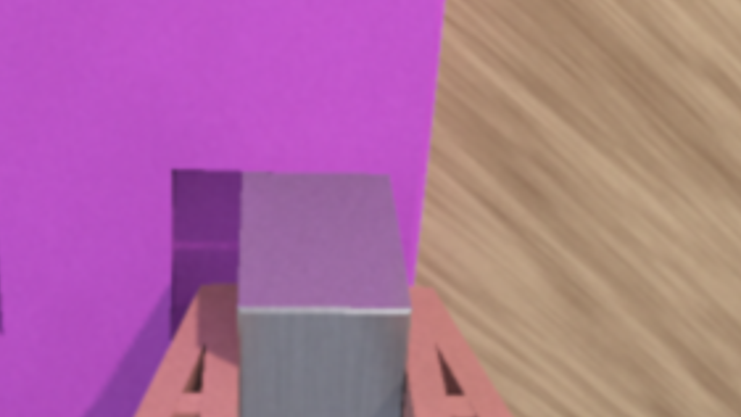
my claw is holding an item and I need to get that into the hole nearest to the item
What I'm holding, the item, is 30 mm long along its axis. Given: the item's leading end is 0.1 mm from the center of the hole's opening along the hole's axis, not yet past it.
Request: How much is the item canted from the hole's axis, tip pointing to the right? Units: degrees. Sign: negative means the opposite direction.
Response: 0.0

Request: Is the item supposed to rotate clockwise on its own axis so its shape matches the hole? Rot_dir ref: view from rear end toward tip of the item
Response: Yes

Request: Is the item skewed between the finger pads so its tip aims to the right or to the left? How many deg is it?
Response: 0.0°

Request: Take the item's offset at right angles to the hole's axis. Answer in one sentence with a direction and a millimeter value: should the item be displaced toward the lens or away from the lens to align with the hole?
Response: It should be displaced 3 mm away from the lens.

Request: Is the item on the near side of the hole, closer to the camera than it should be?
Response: Yes

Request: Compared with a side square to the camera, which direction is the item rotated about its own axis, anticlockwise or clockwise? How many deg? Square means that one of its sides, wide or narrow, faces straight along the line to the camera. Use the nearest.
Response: 4.4° clockwise
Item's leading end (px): (314, 235)
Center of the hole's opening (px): (270, 261)
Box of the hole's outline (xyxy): [170, 168, 377, 347]
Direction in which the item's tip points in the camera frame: [0.04, -0.62, 0.79]
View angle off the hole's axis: 29.9°
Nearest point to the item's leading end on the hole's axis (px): (270, 261)
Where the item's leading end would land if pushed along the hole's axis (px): (314, 234)
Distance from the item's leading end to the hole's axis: 6 mm
